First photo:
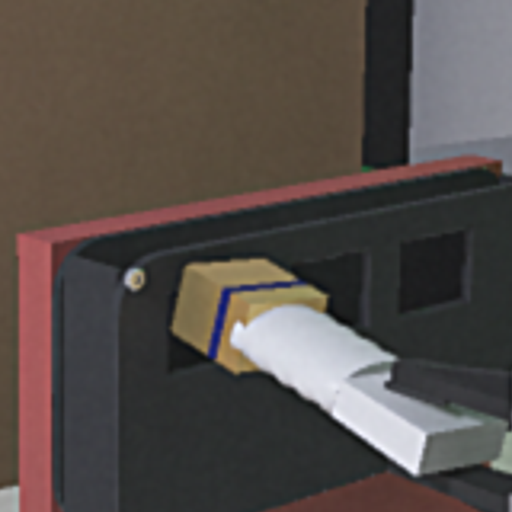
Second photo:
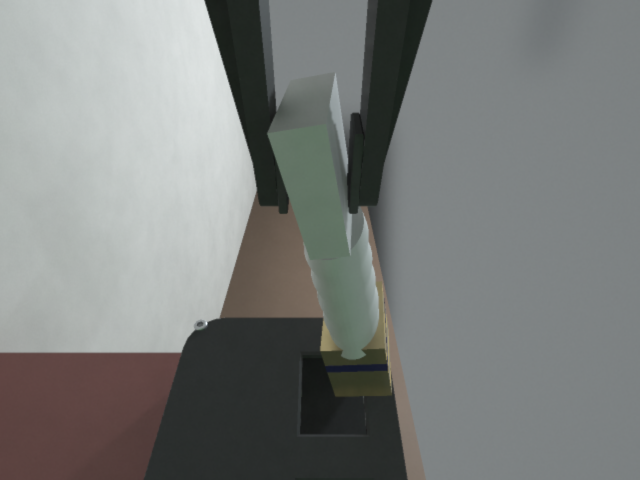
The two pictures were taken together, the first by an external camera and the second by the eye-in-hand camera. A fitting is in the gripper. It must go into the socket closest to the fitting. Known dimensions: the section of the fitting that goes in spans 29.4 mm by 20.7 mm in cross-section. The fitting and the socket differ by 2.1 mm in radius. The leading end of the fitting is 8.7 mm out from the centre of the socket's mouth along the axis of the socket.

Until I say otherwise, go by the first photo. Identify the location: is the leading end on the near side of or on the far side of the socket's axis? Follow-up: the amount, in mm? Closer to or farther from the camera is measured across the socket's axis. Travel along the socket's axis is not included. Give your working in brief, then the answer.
The first photo: leading end at (215, 293), socket at (213, 324)
The second photo: leading end at (363, 363), socket at (332, 390)
Let g be the gap along the axis, d the offset away from the first photo's camera, and s the offset downward in the first photo
s ≈ -9.0 mm
In the first photo it looks -2.0 mm out along the axis: 0.69 g + 0.72 d + 0.01 s = -2.0
In the second photo it looks 10.9 mm out along the axis: 0.46 g - 0.85 d + 0.27 s = 10.9
Solving: g = 8.7 mm, d = -11.0 mm
Final answer: 11.0 mm to the near side
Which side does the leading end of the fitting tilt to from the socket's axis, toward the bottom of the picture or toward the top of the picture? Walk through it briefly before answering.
Leading end at (215, 293)
50 mm back along its center line: (327, 362)
If it were straight, that would be at (336, 327)
The difference has a component of 36.2 px toward the bottom of the picture
At about 3.61 px/mm, that's 36.2 / 3.61 = 10.0 mm
Its tail end leans asin(10.0 / 50) = 12° that way, so its leading end points toward the top of the picture
Final answer: Up
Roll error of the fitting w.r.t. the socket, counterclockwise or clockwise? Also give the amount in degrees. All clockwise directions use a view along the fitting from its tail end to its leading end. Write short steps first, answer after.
Across its leading end, its midline runs from (208, 324) to (222, 262)
Matched to the socket, that would run from (211, 323) to (220, 262)
So it's rolled about 5° clockwise
Final answer: 5 degrees clockwise
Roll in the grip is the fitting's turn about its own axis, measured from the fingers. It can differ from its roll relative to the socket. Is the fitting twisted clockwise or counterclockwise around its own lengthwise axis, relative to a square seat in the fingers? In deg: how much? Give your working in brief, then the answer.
Across its leading end, its midline runs from (208, 324) to (222, 262)
Square in the fingers, that would run from (211, 323) to (220, 262)
So it's rolled about 5° clockwise
Final answer: 5 degrees clockwise
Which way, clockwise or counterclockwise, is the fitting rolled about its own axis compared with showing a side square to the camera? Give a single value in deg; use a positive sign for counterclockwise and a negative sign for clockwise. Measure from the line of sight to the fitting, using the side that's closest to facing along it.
28
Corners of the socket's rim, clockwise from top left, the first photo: (170, 293), (255, 275), (254, 354), (169, 375)
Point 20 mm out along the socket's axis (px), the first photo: (259, 338)
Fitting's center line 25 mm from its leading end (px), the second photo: (355, 323)
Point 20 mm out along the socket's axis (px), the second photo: (333, 363)
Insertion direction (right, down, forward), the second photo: [0.00, 0.74, 0.68]
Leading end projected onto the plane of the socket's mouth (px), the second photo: (362, 374)
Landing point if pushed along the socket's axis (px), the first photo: (196, 287)
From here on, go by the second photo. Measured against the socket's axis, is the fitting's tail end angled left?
Yes
